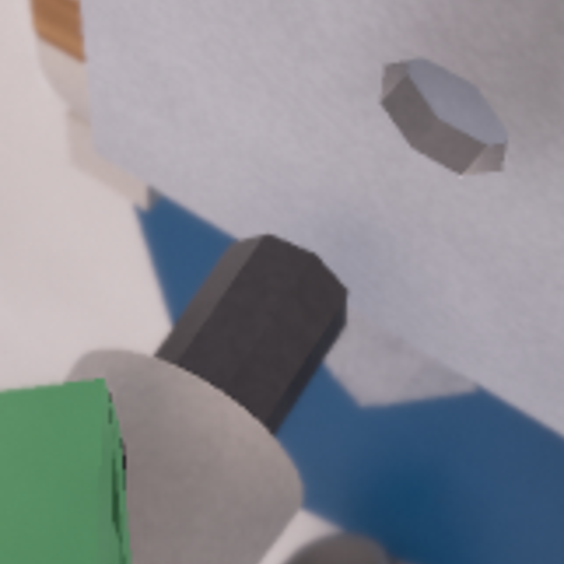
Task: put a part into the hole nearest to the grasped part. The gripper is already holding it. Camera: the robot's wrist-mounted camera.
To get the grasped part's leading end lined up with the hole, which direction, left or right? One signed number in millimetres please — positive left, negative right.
-0.5
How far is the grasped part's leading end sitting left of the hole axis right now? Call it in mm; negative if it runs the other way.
0.5
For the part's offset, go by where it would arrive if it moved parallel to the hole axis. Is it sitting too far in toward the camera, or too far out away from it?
Too far out away from it
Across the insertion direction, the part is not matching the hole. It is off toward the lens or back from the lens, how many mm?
Back from the lens, 11.0 mm.
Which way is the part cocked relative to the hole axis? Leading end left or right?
left
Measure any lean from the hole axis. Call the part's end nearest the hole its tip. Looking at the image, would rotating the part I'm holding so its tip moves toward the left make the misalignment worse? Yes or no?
Yes
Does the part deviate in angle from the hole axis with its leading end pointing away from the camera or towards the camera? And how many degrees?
away, 3°
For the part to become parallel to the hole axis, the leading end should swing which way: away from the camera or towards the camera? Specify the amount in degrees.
towards, 3°
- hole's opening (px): (442, 118)
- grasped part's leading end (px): (291, 279)
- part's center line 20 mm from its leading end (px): (135, 512)
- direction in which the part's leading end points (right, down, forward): [0.53, -0.74, 0.40]
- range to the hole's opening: 13.2 cm
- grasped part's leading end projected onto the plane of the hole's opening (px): (377, 182)
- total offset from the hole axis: 11.0 mm
